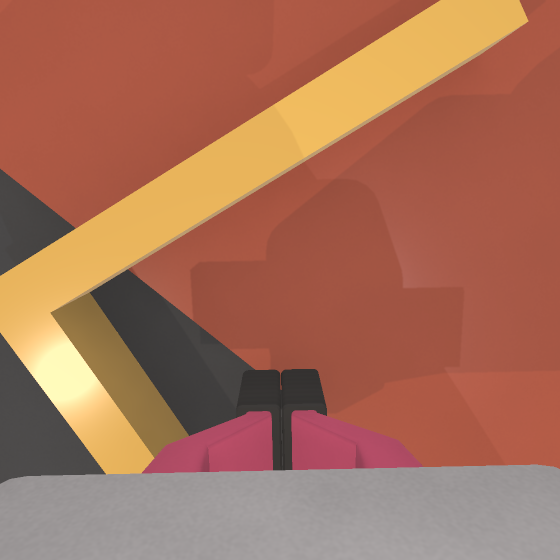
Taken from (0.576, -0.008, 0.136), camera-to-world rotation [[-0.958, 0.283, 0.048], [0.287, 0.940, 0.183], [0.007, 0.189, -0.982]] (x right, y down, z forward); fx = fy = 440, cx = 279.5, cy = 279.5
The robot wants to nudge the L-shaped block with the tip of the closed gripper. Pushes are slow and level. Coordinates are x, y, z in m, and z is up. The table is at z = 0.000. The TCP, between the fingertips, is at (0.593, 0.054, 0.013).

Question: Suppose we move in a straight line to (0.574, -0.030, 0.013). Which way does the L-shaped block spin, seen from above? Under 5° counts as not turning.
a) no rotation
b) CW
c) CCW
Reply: c

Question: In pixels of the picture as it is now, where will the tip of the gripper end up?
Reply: (260, 112)

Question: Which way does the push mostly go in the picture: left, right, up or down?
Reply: up

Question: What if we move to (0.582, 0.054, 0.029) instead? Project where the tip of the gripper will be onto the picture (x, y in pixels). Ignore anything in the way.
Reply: (322, 426)

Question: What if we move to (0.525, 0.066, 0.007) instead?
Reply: (501, 373)
